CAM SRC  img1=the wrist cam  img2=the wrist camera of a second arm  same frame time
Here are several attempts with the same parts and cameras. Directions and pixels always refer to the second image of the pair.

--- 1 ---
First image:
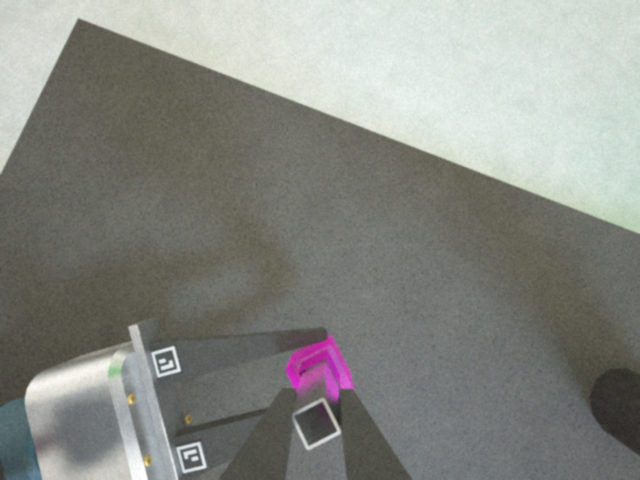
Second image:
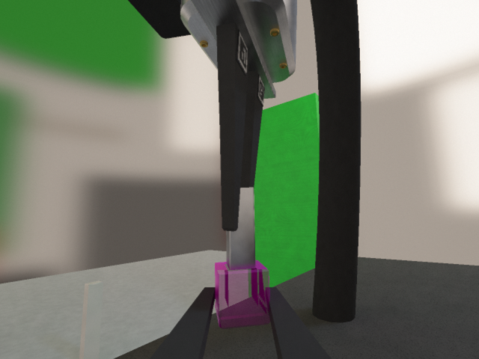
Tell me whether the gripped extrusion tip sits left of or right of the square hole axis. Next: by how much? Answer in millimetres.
Right, 0.2 mm
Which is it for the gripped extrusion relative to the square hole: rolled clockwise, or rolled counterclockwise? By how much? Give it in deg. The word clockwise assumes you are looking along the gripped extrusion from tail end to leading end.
0 deg
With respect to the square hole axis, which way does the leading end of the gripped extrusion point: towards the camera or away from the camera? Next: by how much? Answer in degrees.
0 deg
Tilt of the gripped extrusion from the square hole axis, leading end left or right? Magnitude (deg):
0 deg
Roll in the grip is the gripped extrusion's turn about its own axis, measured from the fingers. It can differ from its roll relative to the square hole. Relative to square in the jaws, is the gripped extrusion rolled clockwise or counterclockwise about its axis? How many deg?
Counterclockwise, 28 deg
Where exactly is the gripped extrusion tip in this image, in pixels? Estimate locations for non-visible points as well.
(240, 265)
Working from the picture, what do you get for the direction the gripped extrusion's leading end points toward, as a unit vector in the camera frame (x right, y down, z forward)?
[0.02, 1.00, -0.09]
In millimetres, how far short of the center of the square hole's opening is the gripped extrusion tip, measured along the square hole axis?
0.4 mm

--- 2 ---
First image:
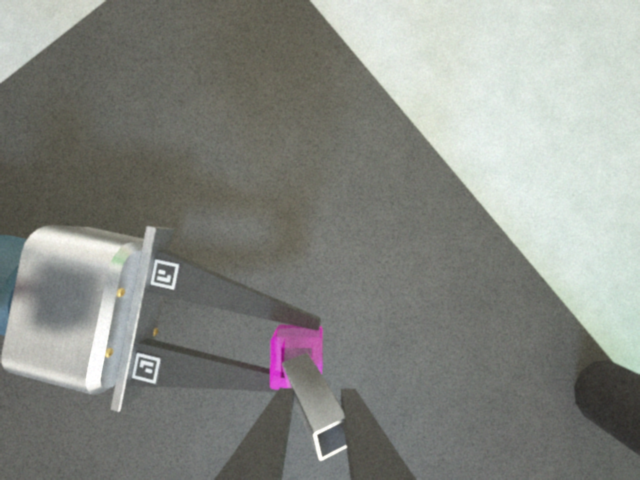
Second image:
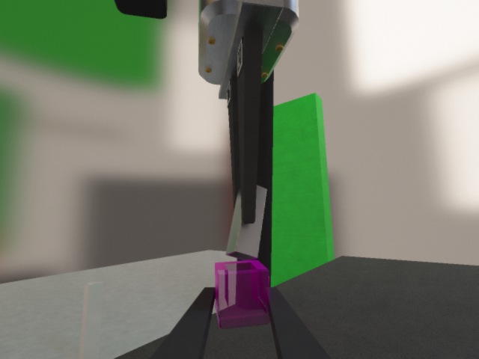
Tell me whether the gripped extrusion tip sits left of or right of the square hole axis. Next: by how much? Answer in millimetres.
Right, 0.7 mm
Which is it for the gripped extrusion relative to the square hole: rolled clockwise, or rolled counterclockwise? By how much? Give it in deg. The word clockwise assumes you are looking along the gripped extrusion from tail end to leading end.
Counterclockwise, 14 deg
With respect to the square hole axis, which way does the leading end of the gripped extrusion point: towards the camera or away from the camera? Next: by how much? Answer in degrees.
Towards, 25 deg
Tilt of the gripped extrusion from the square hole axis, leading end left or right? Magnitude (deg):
Left, 11 deg
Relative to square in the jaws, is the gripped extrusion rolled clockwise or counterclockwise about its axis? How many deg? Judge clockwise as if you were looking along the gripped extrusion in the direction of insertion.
Counterclockwise, 11 deg
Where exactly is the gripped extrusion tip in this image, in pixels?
(241, 256)
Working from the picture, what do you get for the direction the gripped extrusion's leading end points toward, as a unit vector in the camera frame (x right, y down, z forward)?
[-0.17, 0.85, -0.50]
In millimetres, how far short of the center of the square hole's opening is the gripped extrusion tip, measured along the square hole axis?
5.5 mm

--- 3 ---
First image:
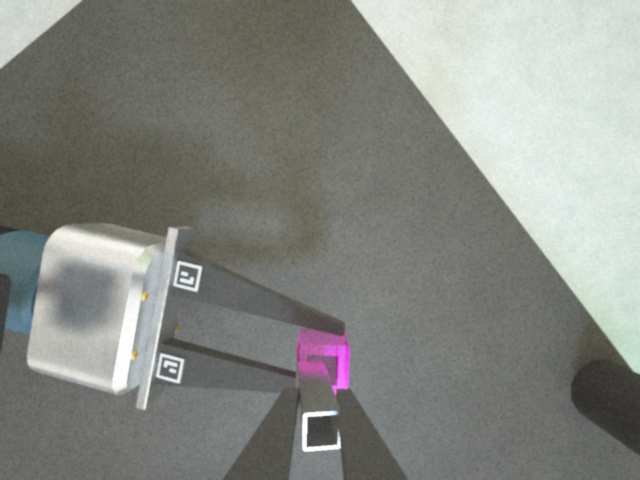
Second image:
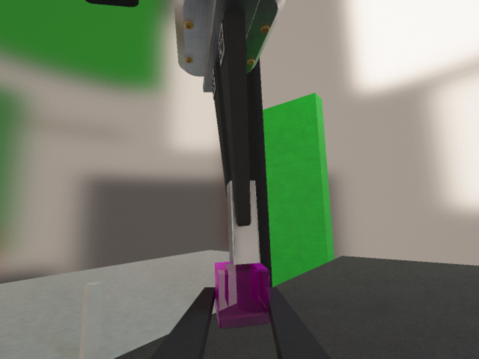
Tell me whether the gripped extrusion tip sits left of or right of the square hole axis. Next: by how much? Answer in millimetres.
Right, 2.5 mm
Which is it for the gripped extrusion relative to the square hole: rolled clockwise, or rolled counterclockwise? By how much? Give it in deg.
Counterclockwise, 1 deg
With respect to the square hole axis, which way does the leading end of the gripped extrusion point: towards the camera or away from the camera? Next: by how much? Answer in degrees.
Towards, 7 deg
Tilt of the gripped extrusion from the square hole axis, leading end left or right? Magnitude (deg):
Right, 2 deg
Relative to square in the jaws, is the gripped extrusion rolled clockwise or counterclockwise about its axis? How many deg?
0 deg
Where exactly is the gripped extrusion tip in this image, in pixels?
(244, 262)
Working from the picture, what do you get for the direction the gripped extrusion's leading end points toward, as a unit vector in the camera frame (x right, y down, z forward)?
[0.05, 0.97, -0.23]
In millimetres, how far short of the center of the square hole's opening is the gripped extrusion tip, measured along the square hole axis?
3.7 mm
